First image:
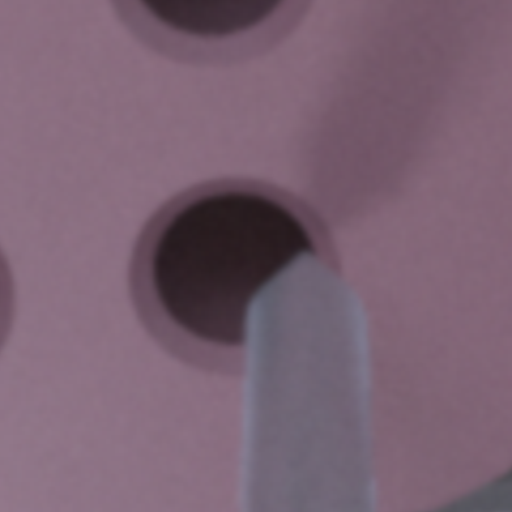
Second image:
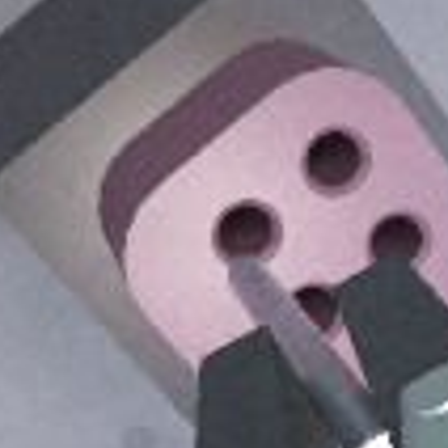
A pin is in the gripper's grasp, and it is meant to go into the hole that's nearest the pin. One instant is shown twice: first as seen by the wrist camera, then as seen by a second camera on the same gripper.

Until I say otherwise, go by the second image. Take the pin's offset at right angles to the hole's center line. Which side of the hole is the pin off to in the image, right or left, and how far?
Left, 1.7 mm

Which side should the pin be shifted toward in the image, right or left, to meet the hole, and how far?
Right, 1.7 mm

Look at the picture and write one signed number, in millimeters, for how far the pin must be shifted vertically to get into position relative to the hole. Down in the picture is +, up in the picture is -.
-2.6 mm

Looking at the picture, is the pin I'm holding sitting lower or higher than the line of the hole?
lower

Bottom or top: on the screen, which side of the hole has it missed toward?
bottom

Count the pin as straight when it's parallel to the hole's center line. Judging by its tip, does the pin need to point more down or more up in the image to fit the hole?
up

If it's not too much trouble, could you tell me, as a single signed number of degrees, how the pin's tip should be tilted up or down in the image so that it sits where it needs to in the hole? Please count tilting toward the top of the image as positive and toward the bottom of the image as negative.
+2°

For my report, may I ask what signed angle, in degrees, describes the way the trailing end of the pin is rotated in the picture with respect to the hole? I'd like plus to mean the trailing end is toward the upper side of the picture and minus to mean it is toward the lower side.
+2°
